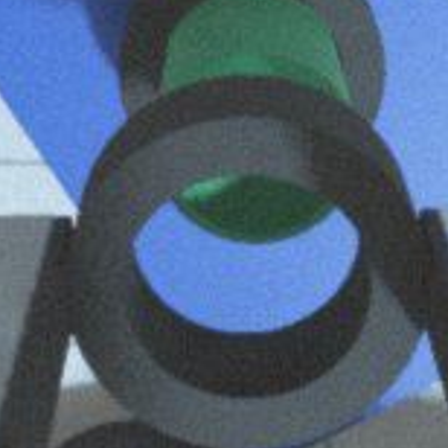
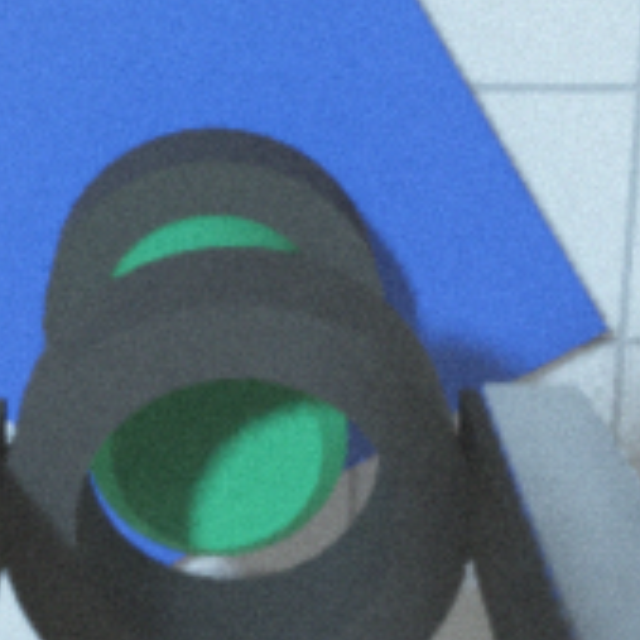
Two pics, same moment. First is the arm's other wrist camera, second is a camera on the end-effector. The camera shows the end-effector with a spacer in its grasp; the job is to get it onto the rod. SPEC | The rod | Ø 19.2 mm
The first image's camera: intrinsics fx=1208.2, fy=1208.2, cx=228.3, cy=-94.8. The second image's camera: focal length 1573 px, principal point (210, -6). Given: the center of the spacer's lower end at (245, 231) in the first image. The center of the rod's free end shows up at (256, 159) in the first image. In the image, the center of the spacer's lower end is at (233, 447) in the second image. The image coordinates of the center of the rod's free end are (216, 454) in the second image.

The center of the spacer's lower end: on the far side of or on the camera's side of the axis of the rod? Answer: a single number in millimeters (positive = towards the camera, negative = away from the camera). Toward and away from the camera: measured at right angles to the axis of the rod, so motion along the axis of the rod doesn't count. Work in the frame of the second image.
4
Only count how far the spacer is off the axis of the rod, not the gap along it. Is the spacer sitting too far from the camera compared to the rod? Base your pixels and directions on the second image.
No
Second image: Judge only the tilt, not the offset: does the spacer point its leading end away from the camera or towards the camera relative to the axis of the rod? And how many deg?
0°
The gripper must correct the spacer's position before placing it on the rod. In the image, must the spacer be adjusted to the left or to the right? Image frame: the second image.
To the left
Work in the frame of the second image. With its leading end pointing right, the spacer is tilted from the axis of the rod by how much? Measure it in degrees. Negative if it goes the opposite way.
0
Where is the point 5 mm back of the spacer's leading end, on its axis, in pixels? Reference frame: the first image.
(246, 260)
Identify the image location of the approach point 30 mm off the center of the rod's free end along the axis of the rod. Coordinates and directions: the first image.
(268, 350)
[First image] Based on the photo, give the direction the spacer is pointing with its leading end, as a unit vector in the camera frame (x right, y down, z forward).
[0.00, -0.22, 0.97]
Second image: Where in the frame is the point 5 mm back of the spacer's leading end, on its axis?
(234, 486)
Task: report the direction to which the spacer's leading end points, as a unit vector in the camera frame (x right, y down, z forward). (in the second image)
[0.00, -0.22, 0.97]
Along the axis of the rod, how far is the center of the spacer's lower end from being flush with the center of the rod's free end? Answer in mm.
6 mm
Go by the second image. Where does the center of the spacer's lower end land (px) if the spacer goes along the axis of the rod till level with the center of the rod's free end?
(232, 404)
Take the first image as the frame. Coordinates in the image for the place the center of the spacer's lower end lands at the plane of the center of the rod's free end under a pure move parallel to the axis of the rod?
(244, 198)
